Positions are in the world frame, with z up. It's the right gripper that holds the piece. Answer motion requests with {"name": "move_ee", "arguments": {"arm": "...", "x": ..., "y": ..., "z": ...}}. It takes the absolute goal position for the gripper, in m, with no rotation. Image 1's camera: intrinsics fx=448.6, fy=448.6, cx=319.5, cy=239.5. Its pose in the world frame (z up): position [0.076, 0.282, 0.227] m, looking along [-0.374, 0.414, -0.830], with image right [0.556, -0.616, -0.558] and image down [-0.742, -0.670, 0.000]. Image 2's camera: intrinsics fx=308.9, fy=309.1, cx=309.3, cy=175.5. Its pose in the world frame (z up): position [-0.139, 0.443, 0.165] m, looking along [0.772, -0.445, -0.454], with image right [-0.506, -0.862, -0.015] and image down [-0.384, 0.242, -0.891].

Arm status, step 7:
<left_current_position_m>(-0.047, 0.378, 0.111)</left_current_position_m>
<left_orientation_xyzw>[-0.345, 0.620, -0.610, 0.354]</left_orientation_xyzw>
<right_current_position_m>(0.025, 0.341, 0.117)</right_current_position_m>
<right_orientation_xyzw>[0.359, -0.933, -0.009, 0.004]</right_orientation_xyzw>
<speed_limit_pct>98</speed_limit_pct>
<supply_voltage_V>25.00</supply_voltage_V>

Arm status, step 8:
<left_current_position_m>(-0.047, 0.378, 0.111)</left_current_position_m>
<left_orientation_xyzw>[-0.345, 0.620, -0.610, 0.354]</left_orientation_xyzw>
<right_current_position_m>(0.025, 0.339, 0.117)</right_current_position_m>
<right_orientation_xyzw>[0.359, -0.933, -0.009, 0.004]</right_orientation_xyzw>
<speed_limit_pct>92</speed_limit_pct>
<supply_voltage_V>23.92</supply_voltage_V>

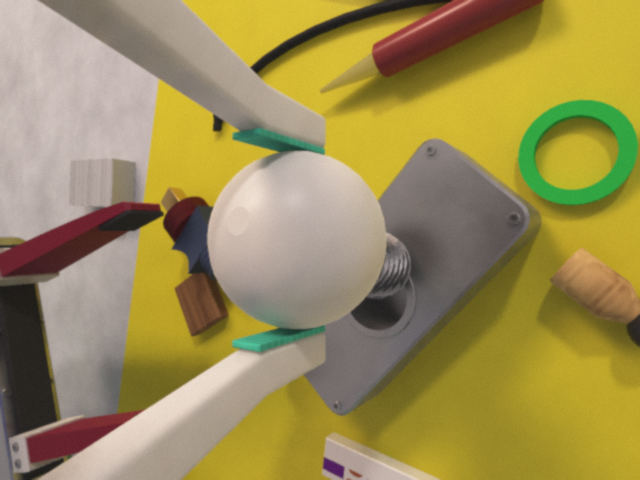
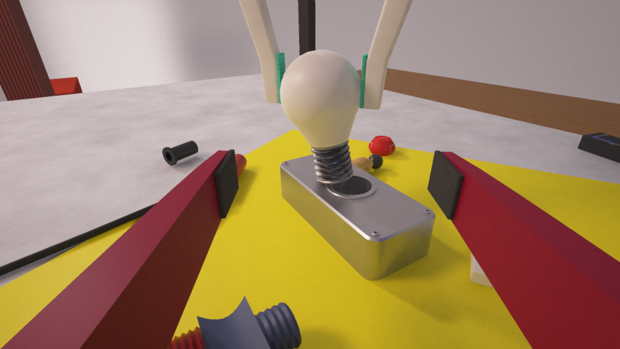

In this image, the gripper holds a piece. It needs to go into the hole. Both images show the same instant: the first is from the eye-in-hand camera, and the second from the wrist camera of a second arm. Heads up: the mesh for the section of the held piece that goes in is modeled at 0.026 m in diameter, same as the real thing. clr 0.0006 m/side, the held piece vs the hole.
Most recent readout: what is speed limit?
92%
